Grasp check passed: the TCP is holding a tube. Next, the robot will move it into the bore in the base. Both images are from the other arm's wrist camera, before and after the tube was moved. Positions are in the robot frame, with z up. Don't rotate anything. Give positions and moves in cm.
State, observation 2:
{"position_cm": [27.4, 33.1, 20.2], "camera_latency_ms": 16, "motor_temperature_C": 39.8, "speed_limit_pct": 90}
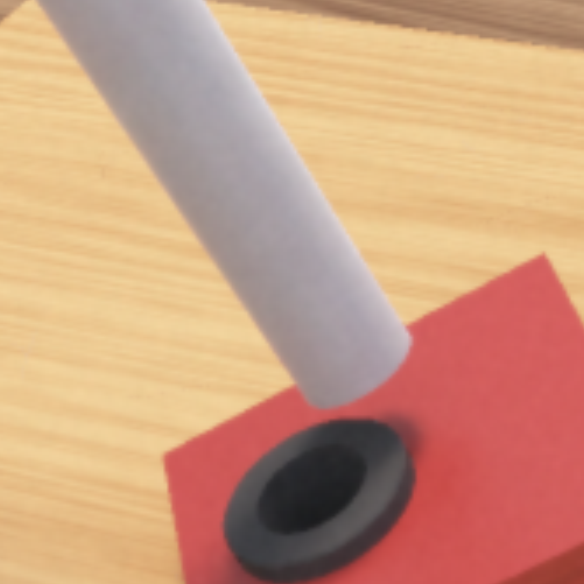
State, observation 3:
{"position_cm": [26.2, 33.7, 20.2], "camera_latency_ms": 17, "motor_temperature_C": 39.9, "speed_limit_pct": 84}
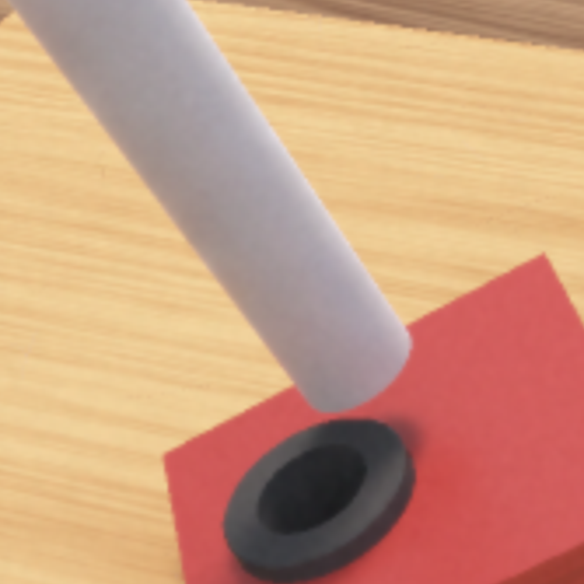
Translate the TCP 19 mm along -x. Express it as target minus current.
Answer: [-1.9, 0.0, 0.0]
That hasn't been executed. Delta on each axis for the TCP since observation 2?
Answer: [-1.2, 0.6, 0.0]
